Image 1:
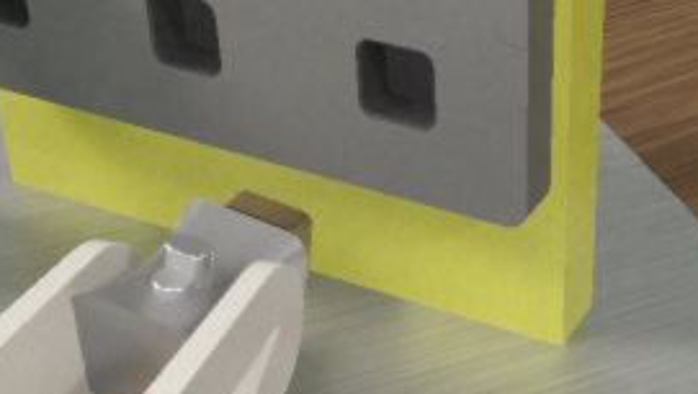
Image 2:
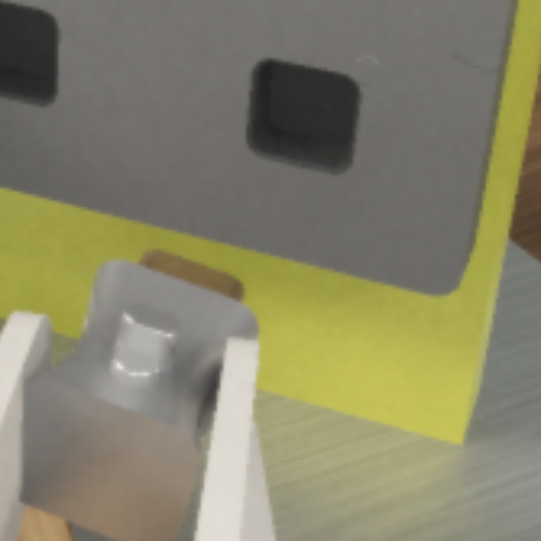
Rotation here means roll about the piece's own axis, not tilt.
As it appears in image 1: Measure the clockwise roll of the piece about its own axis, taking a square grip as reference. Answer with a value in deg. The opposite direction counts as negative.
9
